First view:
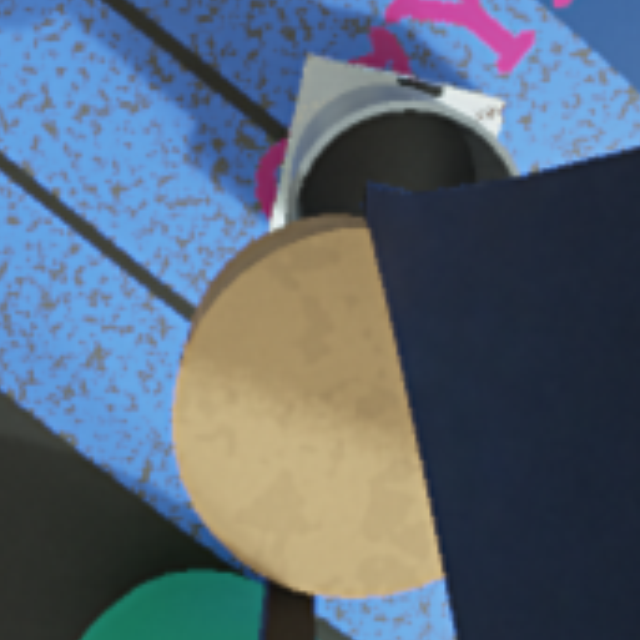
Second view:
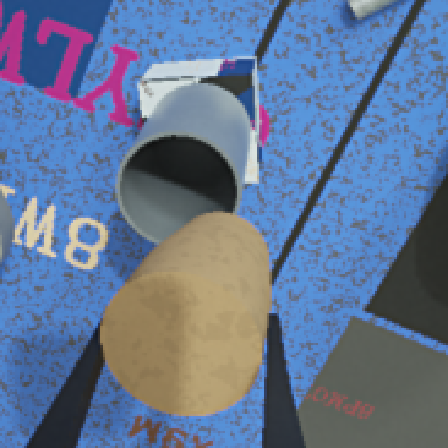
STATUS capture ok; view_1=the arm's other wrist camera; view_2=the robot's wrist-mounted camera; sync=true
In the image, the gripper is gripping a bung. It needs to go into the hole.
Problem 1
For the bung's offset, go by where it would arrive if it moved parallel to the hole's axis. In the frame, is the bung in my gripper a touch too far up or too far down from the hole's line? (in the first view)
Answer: down

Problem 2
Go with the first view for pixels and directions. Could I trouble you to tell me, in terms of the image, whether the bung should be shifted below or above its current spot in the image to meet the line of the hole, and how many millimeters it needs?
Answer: Above, 9.8 mm

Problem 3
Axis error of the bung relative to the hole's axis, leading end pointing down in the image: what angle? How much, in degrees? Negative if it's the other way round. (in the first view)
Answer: 4

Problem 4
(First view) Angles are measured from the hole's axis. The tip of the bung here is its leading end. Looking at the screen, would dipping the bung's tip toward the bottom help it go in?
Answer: No

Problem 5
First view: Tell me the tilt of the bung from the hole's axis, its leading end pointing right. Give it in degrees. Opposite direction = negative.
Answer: -6

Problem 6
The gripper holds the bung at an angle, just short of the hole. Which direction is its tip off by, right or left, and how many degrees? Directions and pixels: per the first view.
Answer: Left, 6 degrees
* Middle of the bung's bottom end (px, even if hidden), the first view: [311, 325]
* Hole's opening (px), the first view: [408, 224]
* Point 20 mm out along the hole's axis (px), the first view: [422, 251]
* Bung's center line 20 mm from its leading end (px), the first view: [330, 358]
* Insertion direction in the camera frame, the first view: [0.03, -0.22, 0.98]
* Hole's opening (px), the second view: [178, 191]
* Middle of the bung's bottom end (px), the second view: [221, 258]
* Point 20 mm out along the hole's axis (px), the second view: [167, 222]
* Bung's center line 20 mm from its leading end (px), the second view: [205, 292]
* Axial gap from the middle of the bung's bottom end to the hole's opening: 1.87 cm
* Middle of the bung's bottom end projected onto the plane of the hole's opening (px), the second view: [226, 226]
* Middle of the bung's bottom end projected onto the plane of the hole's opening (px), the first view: [311, 291]
